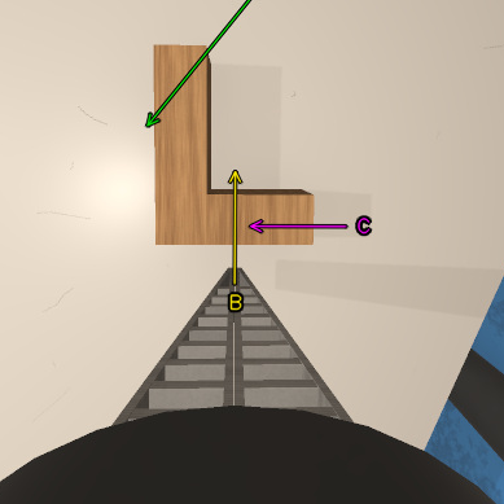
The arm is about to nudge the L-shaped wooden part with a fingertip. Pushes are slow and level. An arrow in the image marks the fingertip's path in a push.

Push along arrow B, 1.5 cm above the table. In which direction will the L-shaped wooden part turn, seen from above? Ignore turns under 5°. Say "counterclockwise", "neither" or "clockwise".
counterclockwise
